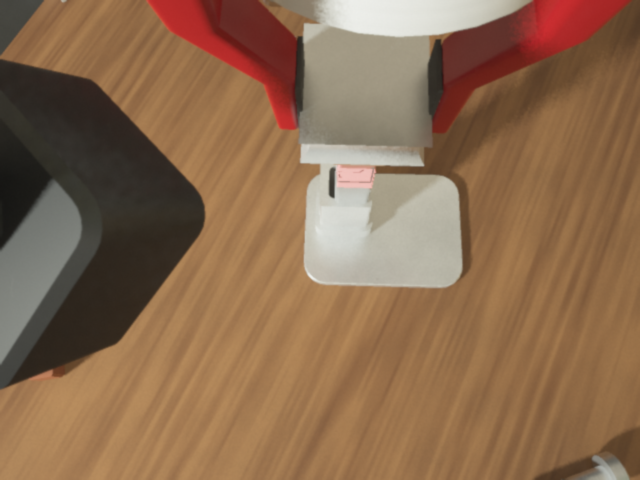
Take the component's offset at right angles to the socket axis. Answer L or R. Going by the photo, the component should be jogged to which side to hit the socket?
L
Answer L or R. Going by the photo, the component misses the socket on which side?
R
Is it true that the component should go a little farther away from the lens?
Yes
